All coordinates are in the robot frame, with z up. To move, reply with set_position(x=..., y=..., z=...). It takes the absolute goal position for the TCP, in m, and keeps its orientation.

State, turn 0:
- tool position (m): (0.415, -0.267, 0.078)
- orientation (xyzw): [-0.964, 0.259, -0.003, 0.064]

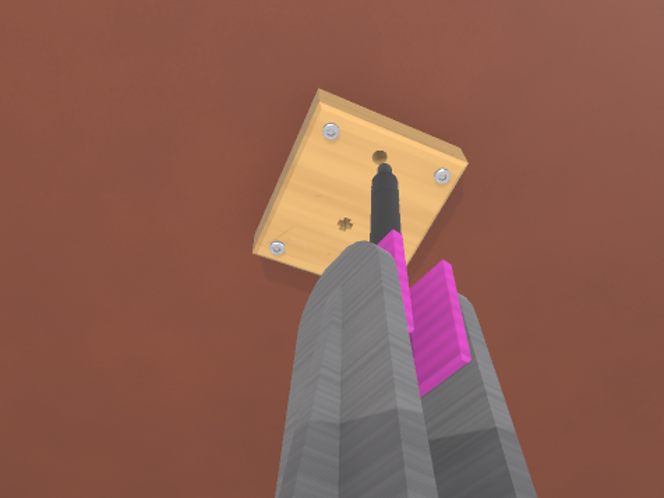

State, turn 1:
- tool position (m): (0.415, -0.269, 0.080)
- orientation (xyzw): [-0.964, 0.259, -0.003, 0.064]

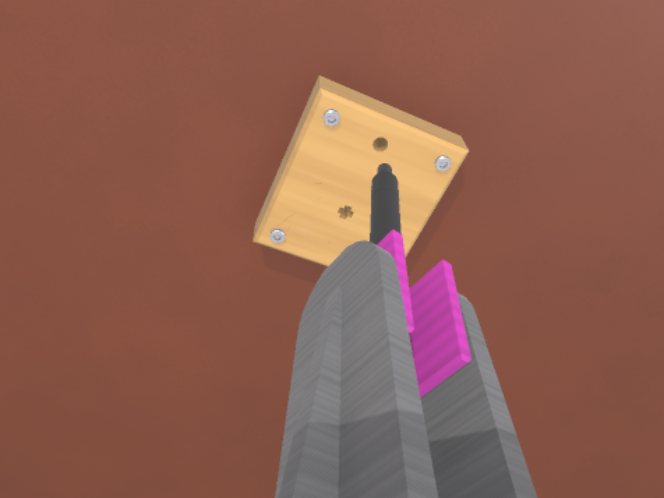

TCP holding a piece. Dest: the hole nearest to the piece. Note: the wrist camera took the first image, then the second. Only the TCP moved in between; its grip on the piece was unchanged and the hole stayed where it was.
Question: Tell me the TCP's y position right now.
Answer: -0.269
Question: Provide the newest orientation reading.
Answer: [-0.964, 0.259, -0.003, 0.064]
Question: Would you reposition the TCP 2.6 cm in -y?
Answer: set_position(x=0.415, y=-0.295, z=0.080)
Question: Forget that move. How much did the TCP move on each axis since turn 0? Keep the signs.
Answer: (0.000, -0.002, 0.002)
